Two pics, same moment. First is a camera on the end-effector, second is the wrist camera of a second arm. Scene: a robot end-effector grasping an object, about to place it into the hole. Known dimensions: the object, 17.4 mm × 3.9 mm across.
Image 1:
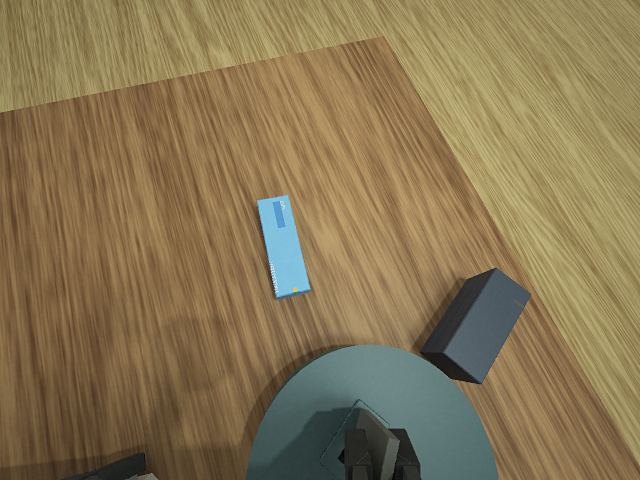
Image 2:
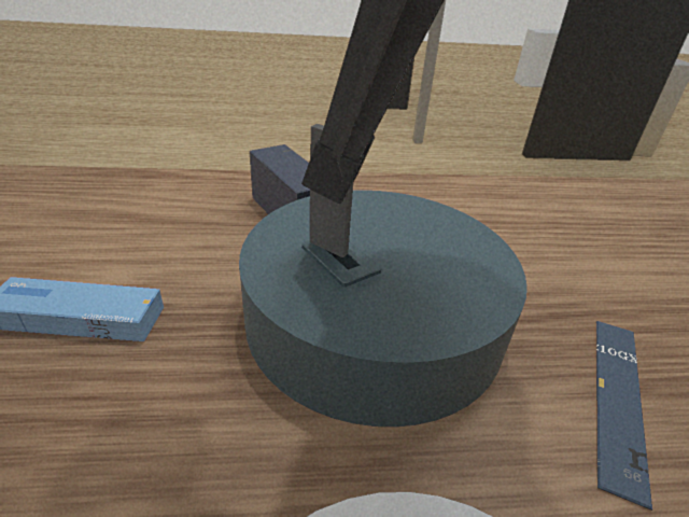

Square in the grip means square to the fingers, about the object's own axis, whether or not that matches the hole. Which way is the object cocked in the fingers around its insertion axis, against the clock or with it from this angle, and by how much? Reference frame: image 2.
With the clock, 17°
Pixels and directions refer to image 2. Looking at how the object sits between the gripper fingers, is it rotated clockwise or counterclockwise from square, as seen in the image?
Clockwise
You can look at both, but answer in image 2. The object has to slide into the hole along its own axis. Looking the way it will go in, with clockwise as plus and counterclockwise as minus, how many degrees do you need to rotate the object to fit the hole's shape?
+21°
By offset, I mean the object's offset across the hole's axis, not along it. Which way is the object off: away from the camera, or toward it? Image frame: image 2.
away
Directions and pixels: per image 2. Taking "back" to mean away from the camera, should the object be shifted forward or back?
forward
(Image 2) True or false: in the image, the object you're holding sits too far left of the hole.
True
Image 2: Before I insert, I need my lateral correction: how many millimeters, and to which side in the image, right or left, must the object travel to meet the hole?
5.1 mm, right
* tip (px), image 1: [360, 428]
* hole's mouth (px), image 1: [355, 443]
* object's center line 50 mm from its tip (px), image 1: [387, 468]
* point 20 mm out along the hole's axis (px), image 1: [365, 457]
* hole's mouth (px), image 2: [340, 254]
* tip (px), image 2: [328, 248]
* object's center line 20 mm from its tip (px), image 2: [330, 206]
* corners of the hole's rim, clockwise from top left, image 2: [321, 245], [333, 241], [360, 264], [348, 269]
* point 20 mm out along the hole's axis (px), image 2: [343, 212]
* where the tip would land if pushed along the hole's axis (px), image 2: [328, 248]
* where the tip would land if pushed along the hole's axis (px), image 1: [359, 428]
